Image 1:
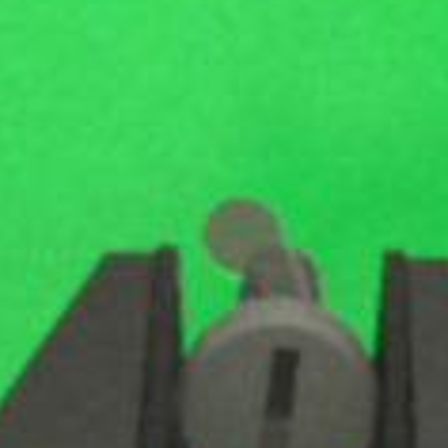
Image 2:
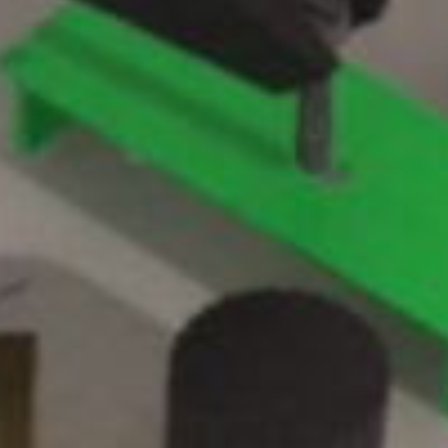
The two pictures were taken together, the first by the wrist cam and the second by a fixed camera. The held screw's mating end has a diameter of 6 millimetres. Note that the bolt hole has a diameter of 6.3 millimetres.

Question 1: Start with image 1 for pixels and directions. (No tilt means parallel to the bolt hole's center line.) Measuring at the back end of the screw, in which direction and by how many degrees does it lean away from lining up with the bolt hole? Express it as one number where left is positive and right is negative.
-6°
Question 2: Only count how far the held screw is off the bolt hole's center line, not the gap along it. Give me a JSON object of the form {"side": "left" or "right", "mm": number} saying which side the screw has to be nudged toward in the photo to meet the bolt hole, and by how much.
{"side": "left", "mm": 3.4}
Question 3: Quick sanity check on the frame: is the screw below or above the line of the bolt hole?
Below
